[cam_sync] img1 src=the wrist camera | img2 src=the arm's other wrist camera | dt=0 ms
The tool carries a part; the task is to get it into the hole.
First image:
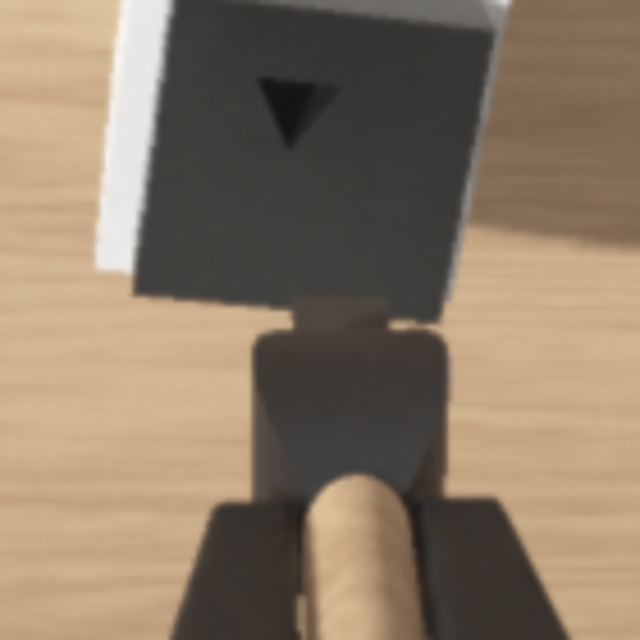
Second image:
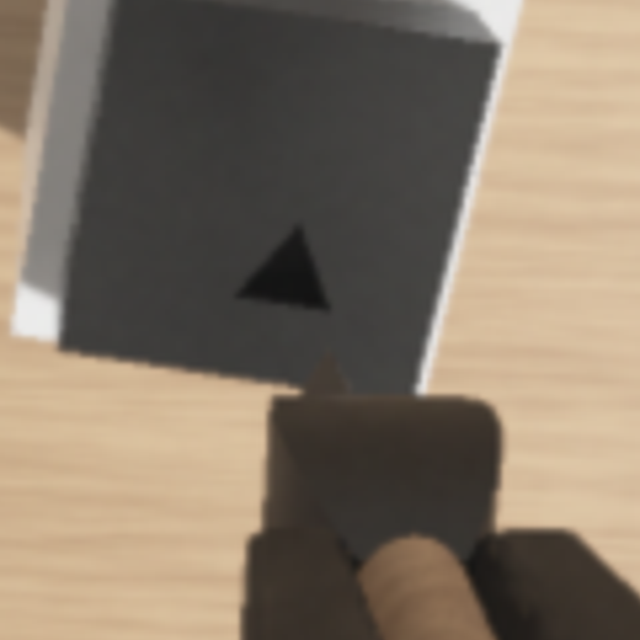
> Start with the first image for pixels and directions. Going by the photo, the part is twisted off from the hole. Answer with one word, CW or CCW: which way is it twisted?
CCW
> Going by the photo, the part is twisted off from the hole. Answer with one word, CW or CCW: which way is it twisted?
CCW
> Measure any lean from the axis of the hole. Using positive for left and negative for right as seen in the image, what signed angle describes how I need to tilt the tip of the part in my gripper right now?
2°
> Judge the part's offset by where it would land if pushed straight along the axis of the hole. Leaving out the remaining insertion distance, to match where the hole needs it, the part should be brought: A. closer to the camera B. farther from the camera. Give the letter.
A
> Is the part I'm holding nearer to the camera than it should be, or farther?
It's farther than it should be.
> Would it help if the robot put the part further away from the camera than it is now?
No
